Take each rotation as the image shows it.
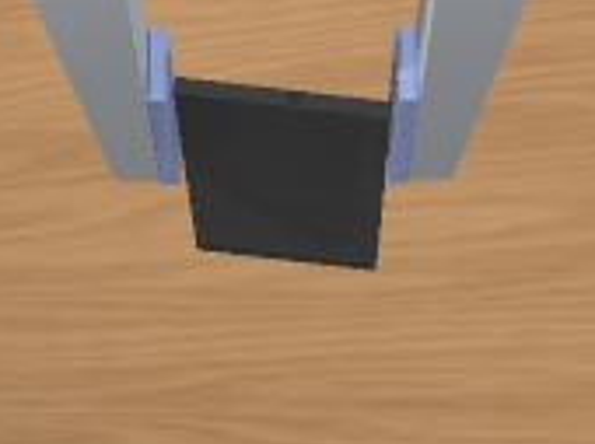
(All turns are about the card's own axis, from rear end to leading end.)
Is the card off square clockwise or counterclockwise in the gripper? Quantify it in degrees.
Clockwise, 8°
